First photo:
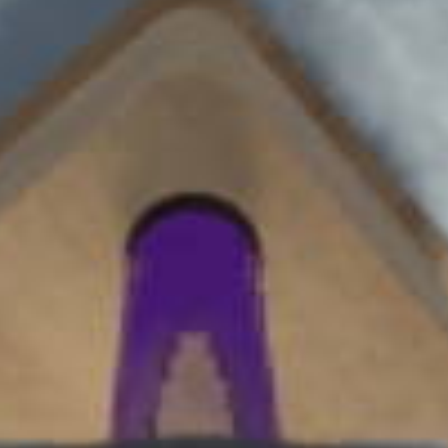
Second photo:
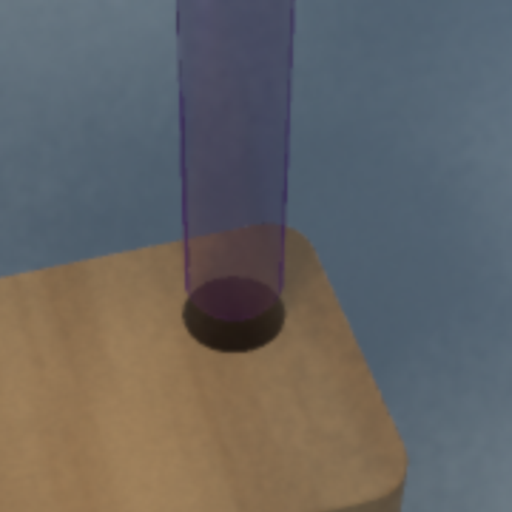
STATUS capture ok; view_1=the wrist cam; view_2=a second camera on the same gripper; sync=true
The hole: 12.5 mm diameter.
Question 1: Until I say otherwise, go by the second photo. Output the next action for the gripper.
It's lined up and straight, so push it straight in.
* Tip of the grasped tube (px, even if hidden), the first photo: x=192, y=275
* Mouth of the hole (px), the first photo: x=192, y=261
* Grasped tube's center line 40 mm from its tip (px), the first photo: x=194, y=406
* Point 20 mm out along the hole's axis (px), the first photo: x=193, y=318
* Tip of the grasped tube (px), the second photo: x=233, y=287
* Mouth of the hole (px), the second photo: x=234, y=313
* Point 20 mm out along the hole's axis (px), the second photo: x=234, y=194
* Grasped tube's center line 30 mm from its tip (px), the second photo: x=234, y=91
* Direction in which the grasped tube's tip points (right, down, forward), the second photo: [-0.01, 0.66, 0.75]
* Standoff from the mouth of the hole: 5 mm
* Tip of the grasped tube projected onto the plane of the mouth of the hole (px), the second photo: x=233, y=314
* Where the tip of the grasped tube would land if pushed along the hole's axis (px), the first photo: x=192, y=262

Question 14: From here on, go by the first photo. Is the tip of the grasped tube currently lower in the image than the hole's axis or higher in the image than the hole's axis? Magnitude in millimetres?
0 mm

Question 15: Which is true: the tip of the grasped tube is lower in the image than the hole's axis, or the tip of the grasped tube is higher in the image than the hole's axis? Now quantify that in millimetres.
0 mm
